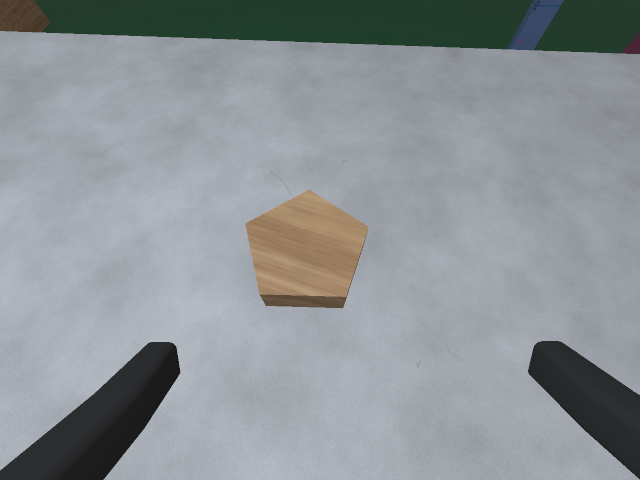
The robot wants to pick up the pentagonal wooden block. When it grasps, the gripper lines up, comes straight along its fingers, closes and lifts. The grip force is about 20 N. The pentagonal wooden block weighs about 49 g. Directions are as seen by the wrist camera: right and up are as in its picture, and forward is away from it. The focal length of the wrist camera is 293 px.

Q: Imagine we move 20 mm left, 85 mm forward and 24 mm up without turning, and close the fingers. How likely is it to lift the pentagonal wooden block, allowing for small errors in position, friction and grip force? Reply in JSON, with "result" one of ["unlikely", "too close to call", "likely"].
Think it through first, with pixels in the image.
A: Open fingertips: (216, 254) and (387, 254)
Their height above the table: 25 mm
Way in: clear.
The fingers overlap it by 1 mm from their tips.
They meet a corner or a slope.
That's too steep for friction to hold.
Answer: {"result": "unlikely"}
